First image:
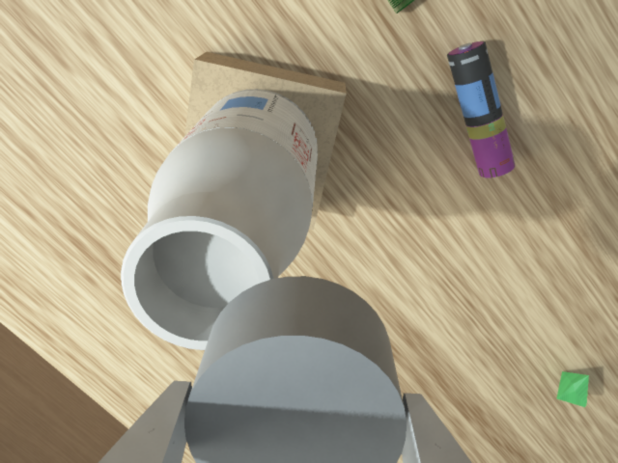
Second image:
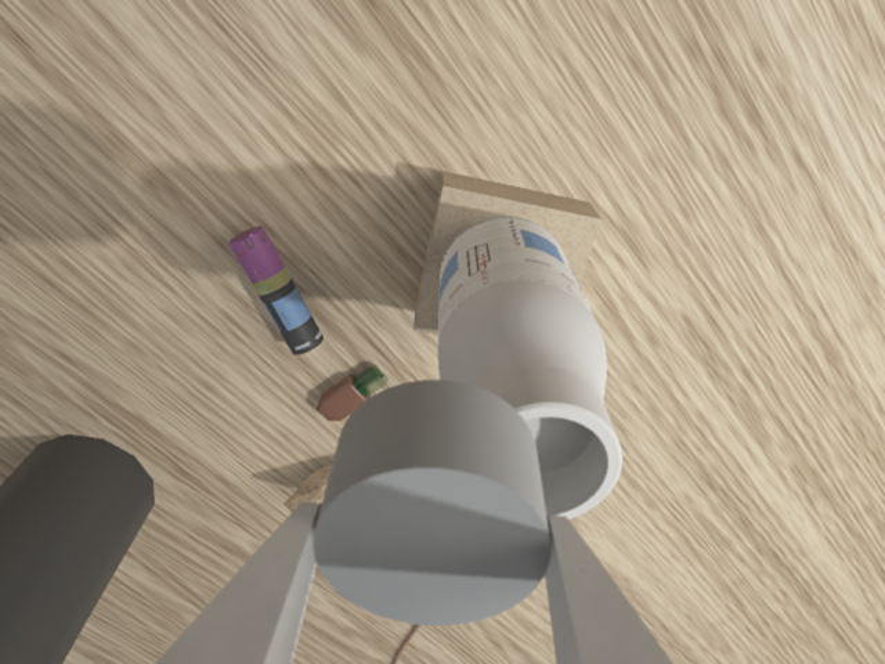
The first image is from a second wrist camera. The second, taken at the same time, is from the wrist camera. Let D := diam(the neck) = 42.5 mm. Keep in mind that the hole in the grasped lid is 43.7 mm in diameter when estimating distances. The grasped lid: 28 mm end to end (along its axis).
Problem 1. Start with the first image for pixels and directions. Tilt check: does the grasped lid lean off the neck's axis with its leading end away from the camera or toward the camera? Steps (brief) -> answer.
Leading end at [299, 358]
20 mm back along its center line: [296, 407]
If it were straight, that would be at [294, 411]
The difference has a component of 4.3 px toward the camera
At about 3.4 px/mm, that's 4.3 / 3.4 = 1.3 mm
Its back end leans asin(1.3 / 20) = 4° that way, so its leading end points away from the camera
Answer: Away
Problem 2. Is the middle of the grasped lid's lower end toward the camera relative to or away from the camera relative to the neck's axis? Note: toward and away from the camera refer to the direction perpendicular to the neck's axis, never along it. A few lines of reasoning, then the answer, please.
The first image: leading end at [299, 358], neck at [197, 288]
The second image: leading end at [436, 459], neck at [543, 469]
Let g be the gap along the axis, d the offset away from the first image's camera, and s the offset to the right in the first image
s ≈ 30.9 mm
In the first image it looks 6.8 mm out along the axis: 0.55 g + 0.82 d - 0.15 s = 6.8
In the second image it looks -6.7 mm out along the axis: 0.66 g - 0.66 d - 0.35 s = -6.7
Solving: g = 12.1 mm, d = 5.8 mm
Answer: Away
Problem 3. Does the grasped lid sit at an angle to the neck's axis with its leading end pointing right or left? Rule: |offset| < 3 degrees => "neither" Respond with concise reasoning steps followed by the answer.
Leading end at [299, 358]
20 mm back along its center line: [296, 407]
If it were straight, that would be at [294, 411]
The difference has a component of 0.9 px right
At about 4.32 px/mm, that's 0.9 / 4.32 = 0.2 mm
Its back end leans asin(0.2 / 20) = 1° that way, so its leading end points left
Answer: neither
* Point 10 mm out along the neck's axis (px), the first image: [188, 308]
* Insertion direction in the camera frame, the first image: [0.04, -0.42, 0.91]
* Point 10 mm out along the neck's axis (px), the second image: [549, 495]
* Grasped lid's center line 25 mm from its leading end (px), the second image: [432, 544]
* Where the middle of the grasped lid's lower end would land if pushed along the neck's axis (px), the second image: [437, 429]
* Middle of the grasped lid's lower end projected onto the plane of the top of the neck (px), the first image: [301, 331]
